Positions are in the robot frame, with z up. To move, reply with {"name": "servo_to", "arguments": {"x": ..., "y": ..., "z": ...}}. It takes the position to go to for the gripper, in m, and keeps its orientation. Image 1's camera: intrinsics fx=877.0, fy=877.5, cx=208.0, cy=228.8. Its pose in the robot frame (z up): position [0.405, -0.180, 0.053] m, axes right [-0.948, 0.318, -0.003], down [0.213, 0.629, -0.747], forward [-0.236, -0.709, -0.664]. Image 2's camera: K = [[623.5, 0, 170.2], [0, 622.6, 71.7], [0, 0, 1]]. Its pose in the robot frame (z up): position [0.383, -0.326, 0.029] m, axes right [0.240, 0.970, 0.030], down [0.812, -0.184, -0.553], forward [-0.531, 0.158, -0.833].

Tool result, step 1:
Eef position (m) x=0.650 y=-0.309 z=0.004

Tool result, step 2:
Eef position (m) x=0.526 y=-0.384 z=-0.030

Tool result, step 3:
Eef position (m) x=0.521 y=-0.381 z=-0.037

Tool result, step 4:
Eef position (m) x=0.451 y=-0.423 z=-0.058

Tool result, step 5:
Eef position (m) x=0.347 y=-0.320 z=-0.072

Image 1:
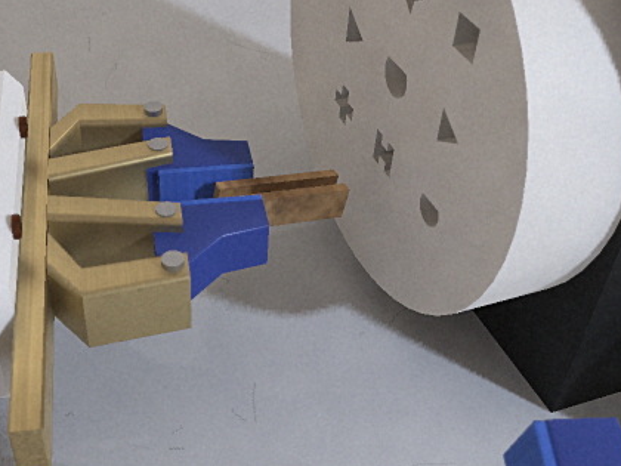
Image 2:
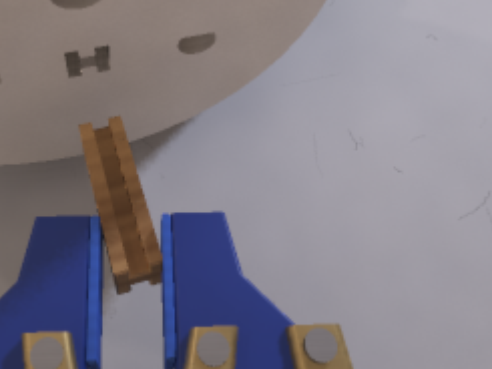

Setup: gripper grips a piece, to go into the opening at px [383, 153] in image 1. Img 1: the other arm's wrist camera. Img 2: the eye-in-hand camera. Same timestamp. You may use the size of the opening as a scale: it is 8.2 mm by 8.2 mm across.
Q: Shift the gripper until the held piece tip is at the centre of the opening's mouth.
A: {"name": "servo_to", "arguments": {"x": 0.337, "y": -0.320, "z": -0.063}}
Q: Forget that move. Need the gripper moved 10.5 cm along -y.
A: {"name": "servo_to", "arguments": {"x": 0.347, "y": -0.425, "z": -0.072}}
